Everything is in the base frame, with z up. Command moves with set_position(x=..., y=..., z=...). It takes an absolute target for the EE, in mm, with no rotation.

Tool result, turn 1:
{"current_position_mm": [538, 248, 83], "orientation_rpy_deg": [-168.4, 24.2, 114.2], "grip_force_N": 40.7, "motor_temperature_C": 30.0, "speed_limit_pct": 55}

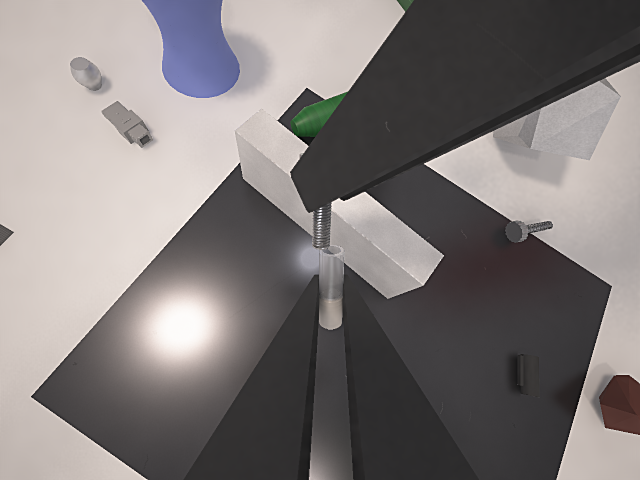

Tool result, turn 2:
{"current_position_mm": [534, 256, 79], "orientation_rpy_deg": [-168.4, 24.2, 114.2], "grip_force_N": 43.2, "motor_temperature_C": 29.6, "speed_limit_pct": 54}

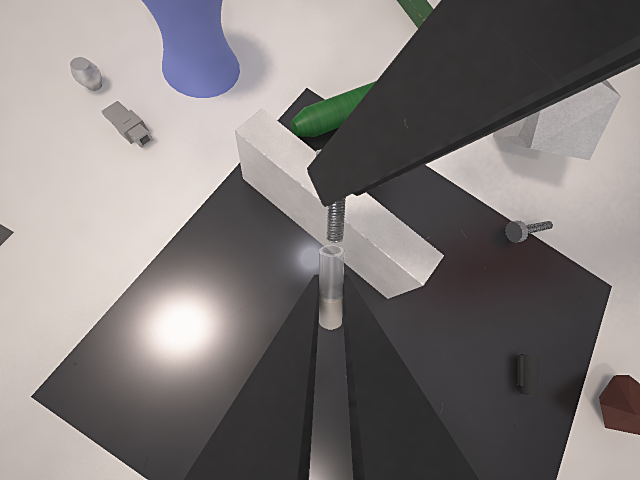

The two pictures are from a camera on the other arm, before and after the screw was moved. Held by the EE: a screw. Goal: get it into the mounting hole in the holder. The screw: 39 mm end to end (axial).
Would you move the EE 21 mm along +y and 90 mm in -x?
set_position(x=444, y=277, z=79)

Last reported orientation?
[-168.4, 24.2, 114.2]
